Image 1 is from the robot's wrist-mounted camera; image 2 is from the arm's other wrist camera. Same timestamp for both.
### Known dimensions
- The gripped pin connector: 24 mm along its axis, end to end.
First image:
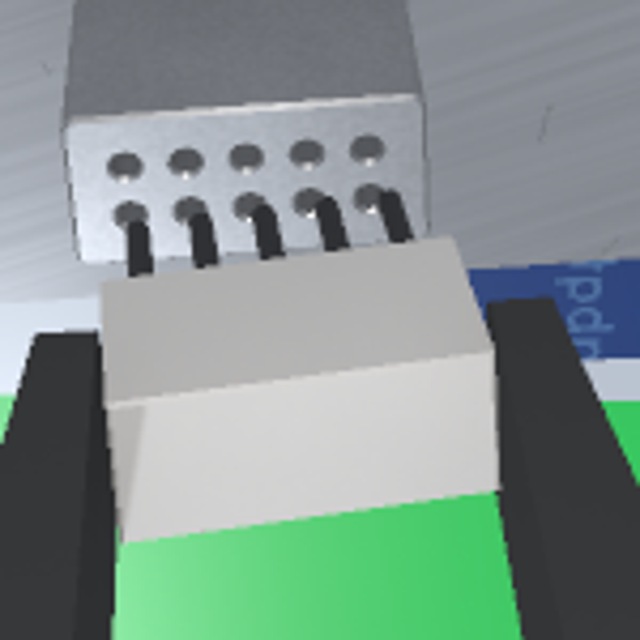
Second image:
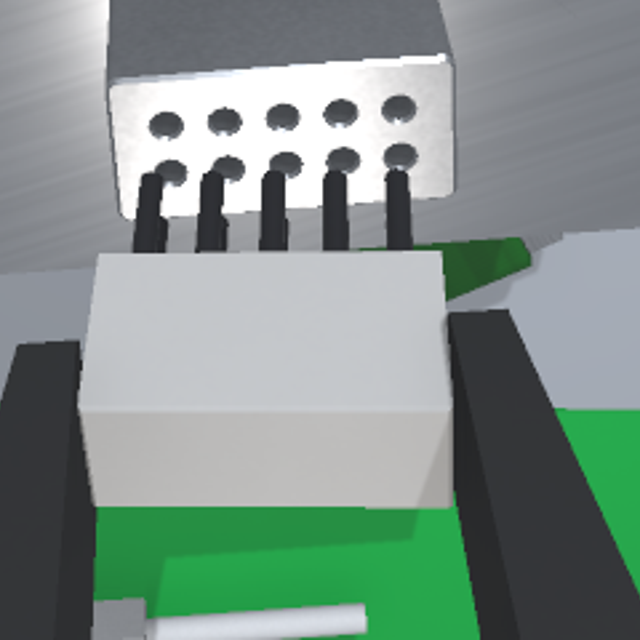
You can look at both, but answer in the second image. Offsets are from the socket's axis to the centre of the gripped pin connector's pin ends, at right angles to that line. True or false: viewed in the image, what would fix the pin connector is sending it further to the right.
True

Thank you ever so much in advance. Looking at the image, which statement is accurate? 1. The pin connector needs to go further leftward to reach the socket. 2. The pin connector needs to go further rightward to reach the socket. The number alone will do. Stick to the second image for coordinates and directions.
2

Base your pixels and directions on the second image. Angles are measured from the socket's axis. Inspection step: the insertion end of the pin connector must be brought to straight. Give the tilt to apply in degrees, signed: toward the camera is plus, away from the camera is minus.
-7°

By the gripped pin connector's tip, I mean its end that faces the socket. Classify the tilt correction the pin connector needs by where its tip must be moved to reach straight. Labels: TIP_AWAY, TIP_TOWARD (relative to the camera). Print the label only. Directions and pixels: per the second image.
TIP_AWAY

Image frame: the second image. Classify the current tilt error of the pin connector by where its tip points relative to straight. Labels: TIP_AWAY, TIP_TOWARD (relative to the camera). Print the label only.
TIP_TOWARD

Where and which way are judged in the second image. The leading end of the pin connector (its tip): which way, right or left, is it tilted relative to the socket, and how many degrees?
Right, 5°

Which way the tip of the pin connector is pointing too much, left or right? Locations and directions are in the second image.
It points too much to the right.
